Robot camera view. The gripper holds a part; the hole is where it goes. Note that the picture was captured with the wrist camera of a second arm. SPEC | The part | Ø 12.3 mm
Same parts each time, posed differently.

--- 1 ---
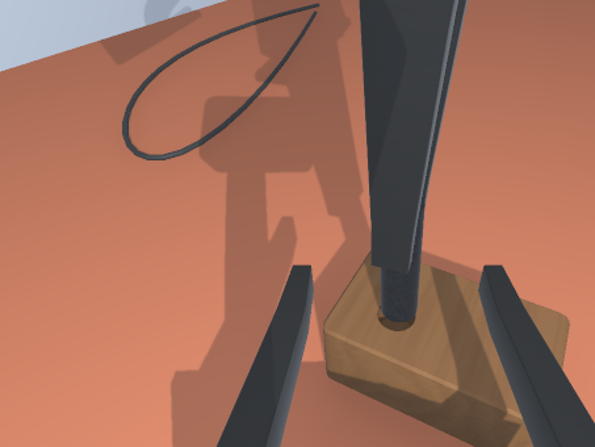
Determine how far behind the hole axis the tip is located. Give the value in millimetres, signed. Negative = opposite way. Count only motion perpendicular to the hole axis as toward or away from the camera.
-0.1

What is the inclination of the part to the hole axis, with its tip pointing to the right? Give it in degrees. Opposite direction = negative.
+3.9

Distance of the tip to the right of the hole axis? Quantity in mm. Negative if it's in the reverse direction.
+0.5

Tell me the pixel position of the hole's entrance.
(396, 314)

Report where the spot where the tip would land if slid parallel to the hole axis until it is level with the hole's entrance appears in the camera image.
(397, 315)

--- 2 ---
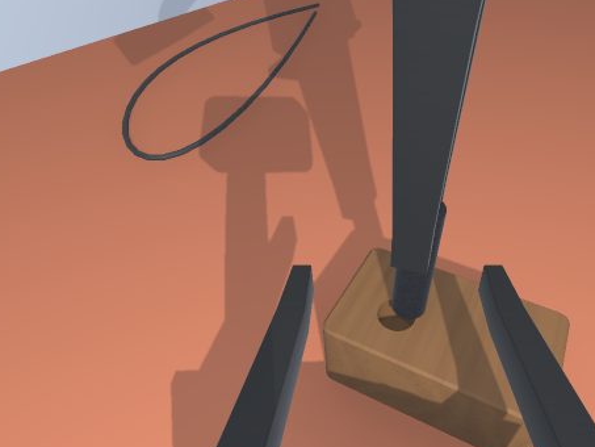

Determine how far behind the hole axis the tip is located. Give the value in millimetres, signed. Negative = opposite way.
+4.5

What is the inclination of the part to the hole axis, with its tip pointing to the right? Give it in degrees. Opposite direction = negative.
0.0

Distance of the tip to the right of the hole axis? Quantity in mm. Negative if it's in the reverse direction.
+3.6

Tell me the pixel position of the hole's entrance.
(396, 314)

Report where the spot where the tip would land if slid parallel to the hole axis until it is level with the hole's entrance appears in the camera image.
(408, 306)

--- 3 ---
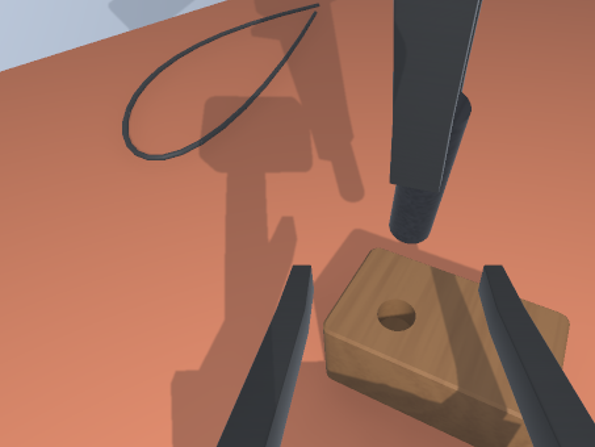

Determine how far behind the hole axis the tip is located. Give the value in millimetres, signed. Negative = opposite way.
+4.3

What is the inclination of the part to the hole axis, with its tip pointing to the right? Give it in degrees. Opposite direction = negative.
-3.6

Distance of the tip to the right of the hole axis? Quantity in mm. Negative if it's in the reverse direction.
+0.4

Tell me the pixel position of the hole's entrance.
(396, 314)

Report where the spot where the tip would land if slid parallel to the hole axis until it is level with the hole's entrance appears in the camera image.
(399, 304)

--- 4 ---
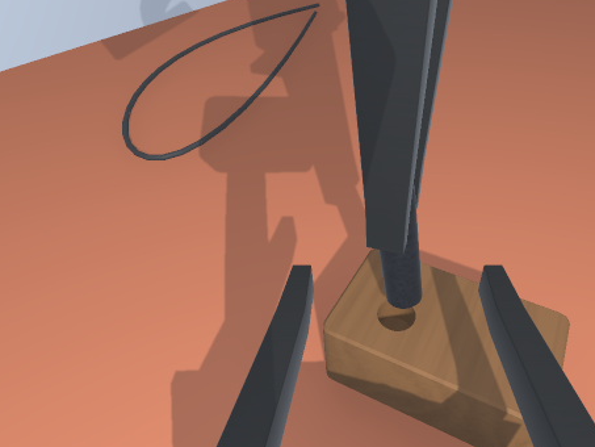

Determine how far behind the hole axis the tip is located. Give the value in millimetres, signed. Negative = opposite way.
+3.2

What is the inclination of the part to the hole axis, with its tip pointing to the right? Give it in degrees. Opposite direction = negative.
+9.9

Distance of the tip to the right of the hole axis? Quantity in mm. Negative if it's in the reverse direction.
+1.6

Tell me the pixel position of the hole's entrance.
(396, 314)

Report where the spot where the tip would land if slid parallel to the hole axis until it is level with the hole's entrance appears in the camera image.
(402, 307)

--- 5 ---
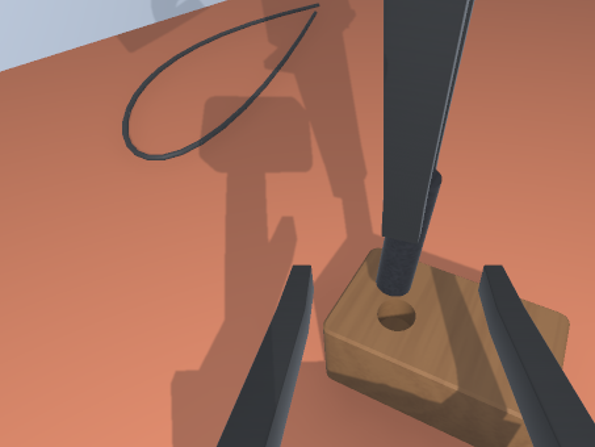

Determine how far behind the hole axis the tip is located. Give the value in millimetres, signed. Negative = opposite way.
+7.0

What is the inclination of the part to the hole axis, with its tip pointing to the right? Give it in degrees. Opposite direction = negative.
-4.8

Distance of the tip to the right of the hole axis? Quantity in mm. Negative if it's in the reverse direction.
-2.4

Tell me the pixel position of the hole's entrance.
(396, 314)

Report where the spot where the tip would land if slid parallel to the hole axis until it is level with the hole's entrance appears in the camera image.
(391, 297)

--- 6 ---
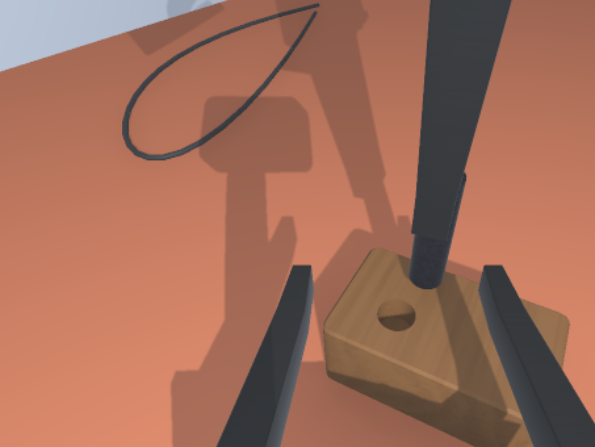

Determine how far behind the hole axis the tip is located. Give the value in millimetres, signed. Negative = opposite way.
+14.8

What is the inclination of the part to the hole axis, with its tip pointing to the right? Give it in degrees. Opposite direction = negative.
+0.3

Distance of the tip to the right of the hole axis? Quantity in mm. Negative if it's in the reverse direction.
+7.8

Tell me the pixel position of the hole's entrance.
(396, 314)

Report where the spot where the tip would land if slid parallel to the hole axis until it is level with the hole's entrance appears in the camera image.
(423, 286)

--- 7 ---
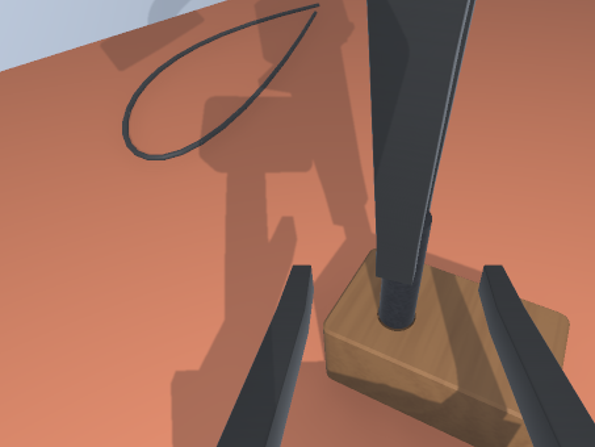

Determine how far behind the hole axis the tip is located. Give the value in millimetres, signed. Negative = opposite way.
0.0

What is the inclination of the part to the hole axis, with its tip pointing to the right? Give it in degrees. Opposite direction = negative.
0.0

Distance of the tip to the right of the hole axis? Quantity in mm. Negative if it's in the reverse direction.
0.0

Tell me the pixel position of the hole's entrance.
(396, 314)

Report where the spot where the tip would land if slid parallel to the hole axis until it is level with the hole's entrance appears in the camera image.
(396, 314)

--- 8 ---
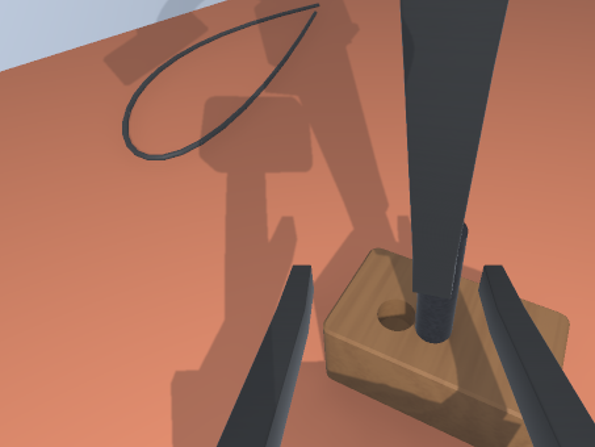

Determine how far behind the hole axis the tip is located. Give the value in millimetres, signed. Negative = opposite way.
-2.5

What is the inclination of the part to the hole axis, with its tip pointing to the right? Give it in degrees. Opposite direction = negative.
+4.3

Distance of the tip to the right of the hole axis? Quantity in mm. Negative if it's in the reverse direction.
+13.1

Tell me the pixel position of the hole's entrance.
(396, 314)

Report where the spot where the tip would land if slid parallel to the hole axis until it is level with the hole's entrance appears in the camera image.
(433, 328)
